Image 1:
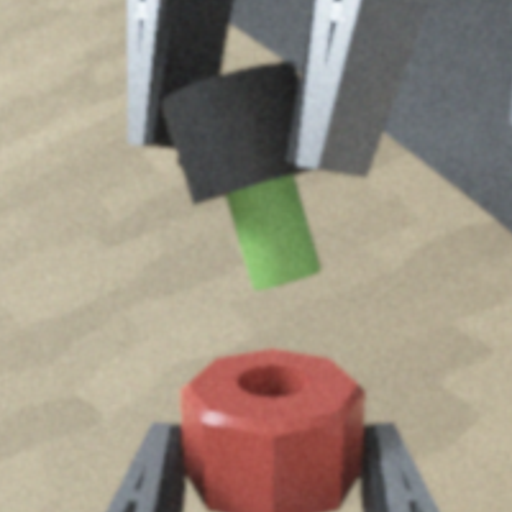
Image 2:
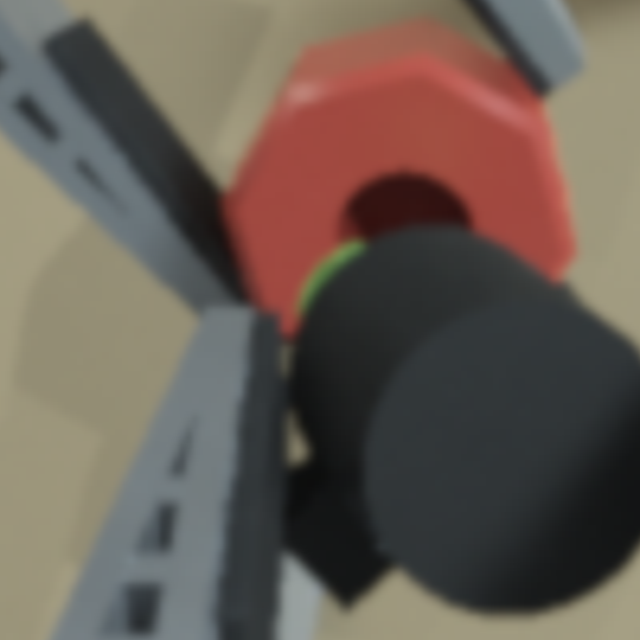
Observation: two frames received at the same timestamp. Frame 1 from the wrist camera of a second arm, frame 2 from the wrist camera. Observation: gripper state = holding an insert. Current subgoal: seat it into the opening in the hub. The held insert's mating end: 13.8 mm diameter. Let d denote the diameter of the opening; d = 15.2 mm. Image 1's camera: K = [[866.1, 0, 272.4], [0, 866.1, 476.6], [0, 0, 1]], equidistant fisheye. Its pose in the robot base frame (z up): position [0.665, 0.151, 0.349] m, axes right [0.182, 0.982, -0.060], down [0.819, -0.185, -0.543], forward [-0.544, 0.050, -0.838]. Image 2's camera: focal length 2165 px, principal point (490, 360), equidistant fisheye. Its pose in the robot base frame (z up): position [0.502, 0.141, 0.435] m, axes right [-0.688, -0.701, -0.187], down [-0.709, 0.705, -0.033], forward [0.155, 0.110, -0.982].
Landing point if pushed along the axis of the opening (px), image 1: (286, 385)
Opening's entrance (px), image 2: (405, 239)

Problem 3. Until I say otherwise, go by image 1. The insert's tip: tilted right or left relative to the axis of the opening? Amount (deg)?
Right, 16°
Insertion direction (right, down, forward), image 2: [-0.01, -0.34, 0.94]
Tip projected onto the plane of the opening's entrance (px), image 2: (372, 239)
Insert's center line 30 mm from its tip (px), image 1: (243, 131)
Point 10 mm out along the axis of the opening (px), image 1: (273, 336)

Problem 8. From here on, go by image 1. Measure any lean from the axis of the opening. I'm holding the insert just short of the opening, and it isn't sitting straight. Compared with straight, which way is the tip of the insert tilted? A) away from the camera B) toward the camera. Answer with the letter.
B

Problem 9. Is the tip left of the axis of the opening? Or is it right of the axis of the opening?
Right

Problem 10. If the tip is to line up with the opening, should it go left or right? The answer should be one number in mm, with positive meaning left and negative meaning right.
+2.8
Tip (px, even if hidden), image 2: (363, 308)

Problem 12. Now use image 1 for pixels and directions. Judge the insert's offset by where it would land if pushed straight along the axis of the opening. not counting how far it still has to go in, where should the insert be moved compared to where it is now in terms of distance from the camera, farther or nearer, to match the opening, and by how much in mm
farther, 2.1 mm

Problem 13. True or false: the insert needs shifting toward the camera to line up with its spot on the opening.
False
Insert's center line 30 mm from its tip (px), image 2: (479, 420)
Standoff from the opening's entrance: 22.7 mm
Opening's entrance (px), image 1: (273, 380)
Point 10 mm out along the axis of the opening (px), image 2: (403, 268)
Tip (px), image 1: (287, 280)
